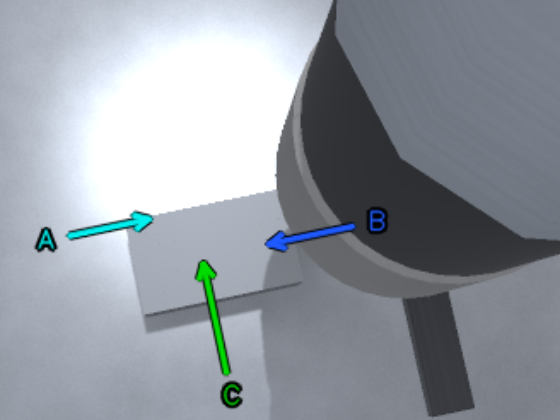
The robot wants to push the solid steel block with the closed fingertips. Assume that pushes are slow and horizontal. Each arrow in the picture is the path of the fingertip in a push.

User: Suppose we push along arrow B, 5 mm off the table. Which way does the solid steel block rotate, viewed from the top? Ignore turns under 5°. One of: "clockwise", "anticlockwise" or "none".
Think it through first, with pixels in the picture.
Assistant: The push goes from (352, 226) to (269, 243).
In the picture, it goes mostly left.
The center of mass is at (213, 254).
The push's line passes through the center of mass.
Pushing left, through the center of mass, slides it with almost no turn.
Answer: none
